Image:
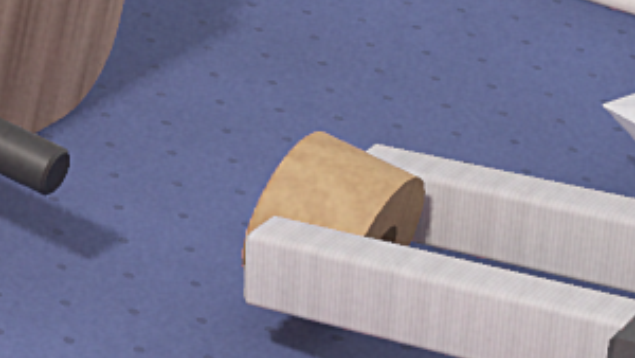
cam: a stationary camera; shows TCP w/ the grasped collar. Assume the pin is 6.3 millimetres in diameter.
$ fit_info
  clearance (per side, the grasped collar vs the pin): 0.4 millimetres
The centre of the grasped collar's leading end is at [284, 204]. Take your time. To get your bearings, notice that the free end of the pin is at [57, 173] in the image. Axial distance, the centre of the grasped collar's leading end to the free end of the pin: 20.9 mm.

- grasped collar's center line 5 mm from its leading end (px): [318, 221]
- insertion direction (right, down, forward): [-0.79, -0.45, 0.43]
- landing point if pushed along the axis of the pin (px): [144, 140]
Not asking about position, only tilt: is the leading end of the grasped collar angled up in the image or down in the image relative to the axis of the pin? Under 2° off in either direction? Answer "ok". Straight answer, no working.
ok
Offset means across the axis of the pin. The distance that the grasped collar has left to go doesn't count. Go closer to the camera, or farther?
Closer.
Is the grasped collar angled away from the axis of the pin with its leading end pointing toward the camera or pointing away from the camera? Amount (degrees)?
1° toward
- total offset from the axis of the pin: 22.4 mm
